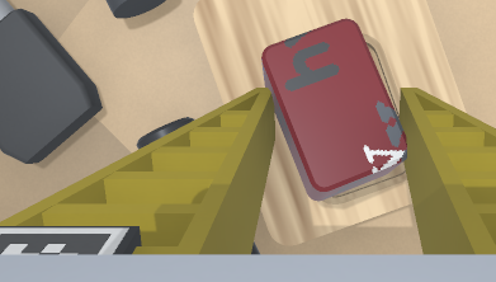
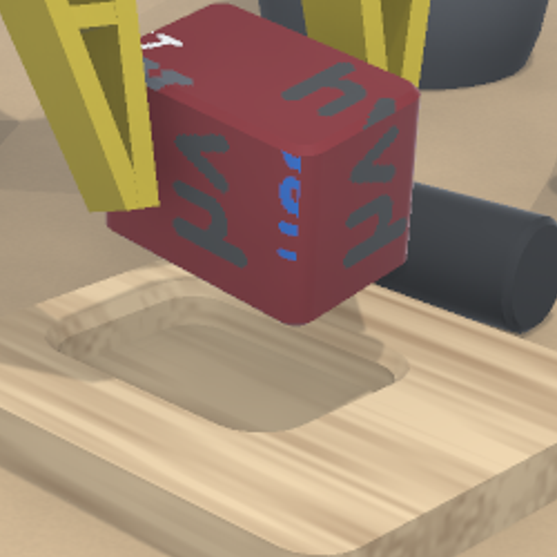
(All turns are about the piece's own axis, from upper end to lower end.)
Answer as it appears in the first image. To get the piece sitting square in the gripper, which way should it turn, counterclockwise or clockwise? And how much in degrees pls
22° clockwise
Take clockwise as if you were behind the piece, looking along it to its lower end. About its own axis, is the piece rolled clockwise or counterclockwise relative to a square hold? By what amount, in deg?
22° counterclockwise
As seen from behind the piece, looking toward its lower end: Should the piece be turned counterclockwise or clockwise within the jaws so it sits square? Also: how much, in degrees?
22° clockwise
